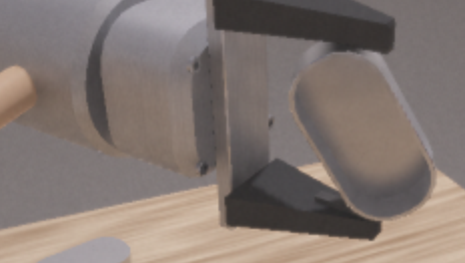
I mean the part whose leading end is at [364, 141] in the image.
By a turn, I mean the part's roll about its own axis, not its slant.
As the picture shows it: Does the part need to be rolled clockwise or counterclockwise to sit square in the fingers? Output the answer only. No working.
clockwise
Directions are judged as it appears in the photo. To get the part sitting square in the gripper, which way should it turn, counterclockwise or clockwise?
clockwise
